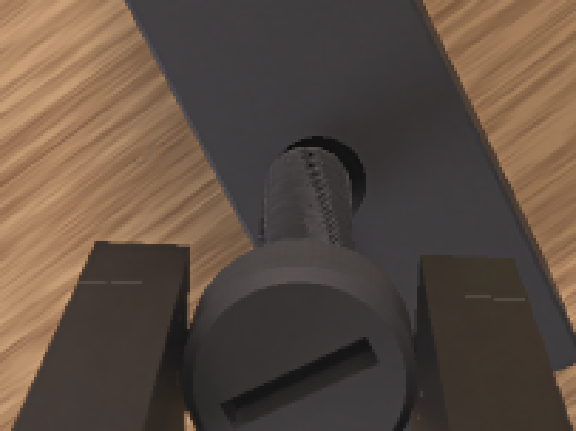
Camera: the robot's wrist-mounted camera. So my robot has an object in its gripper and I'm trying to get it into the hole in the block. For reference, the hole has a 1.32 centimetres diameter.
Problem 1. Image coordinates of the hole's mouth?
(318, 183)
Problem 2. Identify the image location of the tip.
(308, 187)
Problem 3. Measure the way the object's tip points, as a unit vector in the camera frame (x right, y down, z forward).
[-0.01, -0.26, 0.96]
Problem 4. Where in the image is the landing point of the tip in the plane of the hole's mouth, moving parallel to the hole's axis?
(308, 183)
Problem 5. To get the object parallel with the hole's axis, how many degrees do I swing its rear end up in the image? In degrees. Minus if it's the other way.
0
